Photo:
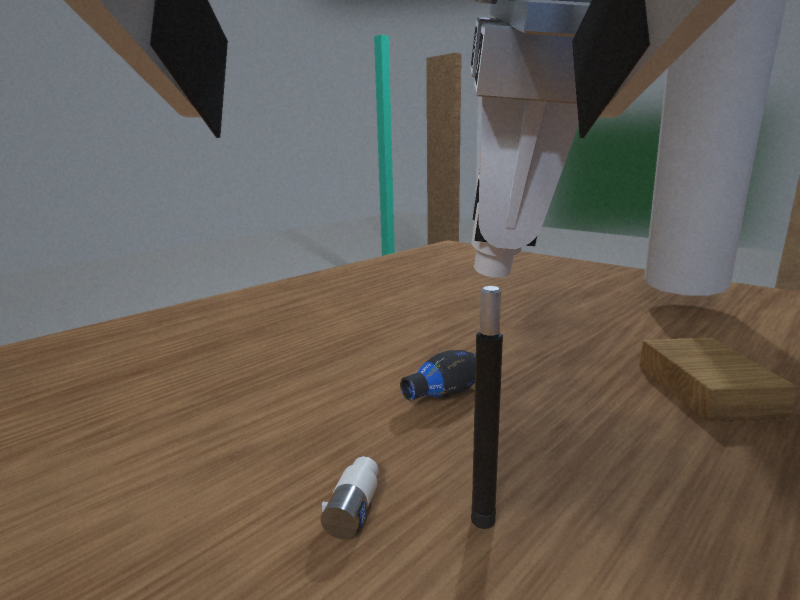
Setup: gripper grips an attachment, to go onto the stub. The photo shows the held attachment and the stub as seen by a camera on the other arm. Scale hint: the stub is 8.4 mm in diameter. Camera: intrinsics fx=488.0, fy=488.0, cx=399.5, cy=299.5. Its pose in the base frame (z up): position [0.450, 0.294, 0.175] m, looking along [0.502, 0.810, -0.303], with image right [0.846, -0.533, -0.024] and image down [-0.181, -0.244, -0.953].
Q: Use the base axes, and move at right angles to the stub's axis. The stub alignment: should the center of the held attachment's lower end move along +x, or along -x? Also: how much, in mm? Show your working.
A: Move right ≈ -0.2 mm, along [0.73, -0.68, 0.00]
Move farther from the camera ≈ 9.6 mm, along [0.68, 0.73, 0.00]
x: -0.2 × 0.73 + 9.6 × 0.68 = 6.4 mm
Answer: 6.4 mm +x
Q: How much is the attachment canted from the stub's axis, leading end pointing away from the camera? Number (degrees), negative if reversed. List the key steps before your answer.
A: If it were straight, the attachment would be seen about 76° from end-on
It's seen about 63° from end-on
Its top leans 76 - 63 = 13° closer to the camera, so its leading end points farther from the camera
Answer: 13
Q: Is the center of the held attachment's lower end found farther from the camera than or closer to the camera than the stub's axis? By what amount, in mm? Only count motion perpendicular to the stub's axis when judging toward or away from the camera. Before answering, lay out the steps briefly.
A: Leading end at [492, 269], stub at [491, 288]
Gap along the axis ≈ 10.4 mm
Pushed straight on, it lands at [491, 295]
Its miss has a component of 6.8 px closer to the camera
Scale that way ≈ 0.71 px/mm
Offset = 6.8 / 0.71 = 9.6 mm
Answer: 9.6 mm closer
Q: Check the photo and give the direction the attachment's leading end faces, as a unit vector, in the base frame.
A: [0.07, 0.25, -0.96]
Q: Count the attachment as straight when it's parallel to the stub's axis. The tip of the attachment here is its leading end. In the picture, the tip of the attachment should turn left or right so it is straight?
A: right
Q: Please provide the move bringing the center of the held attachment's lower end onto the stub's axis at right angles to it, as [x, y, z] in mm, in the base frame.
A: [6.4, 7.1, 0.0]
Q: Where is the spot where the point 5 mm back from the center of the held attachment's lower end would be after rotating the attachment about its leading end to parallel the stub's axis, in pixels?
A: [492, 256]
